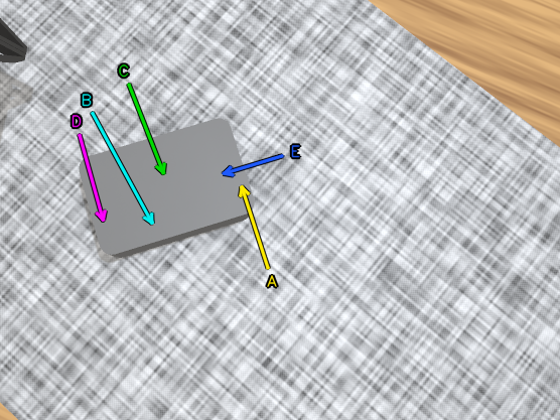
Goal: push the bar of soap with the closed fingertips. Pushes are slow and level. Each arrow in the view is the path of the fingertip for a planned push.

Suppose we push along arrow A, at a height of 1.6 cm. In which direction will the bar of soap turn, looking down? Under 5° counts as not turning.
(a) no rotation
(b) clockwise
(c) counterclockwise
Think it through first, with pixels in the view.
The push goes from (268, 267) to (241, 187).
In the view, it goes mostly up.
The center of mass is at (168, 189).
The push's line passes right of the center of mass.
Pushing up, right of the center of mass, turns it counterclockwise.
Answer: c
